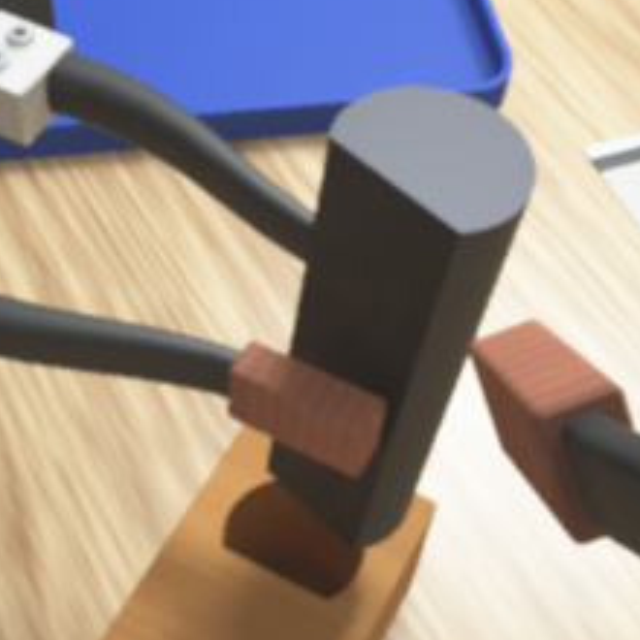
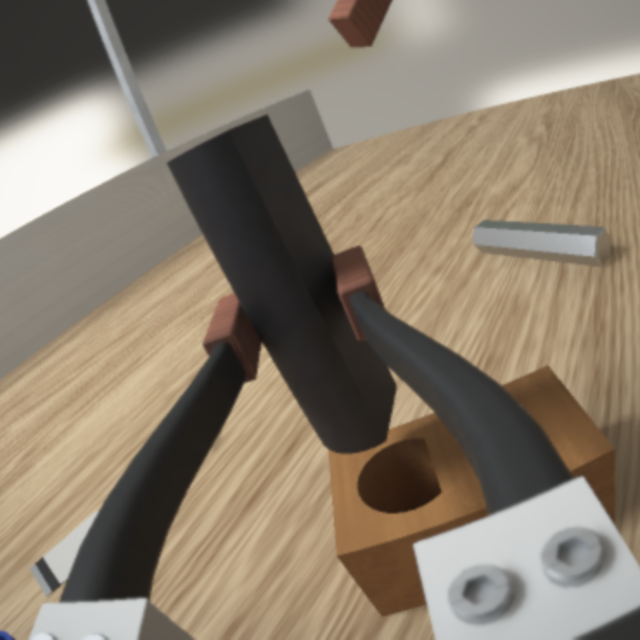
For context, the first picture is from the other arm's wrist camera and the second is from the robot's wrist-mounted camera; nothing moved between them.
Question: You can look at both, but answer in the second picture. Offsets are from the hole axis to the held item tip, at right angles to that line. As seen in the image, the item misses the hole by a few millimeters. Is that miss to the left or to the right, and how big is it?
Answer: To the left, 3 mm
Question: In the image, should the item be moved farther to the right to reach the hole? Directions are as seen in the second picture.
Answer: Yes
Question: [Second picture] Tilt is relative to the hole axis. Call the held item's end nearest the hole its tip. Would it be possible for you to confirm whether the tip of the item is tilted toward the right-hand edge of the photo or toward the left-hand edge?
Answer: It is tilted toward the right-hand edge.
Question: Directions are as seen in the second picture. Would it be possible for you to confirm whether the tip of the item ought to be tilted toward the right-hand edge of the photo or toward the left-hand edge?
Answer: It ought to be tilted toward the left-hand edge.
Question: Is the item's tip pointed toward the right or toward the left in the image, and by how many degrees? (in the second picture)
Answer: Toward the right, 2.8°
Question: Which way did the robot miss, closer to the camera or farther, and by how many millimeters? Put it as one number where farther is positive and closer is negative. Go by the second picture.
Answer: +6 mm
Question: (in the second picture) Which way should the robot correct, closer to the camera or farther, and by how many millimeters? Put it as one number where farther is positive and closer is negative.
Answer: -6 mm
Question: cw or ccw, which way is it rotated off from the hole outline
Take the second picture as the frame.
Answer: cw
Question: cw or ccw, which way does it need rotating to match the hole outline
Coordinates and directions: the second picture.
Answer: ccw
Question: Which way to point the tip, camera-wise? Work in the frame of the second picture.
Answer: Away from the camera.
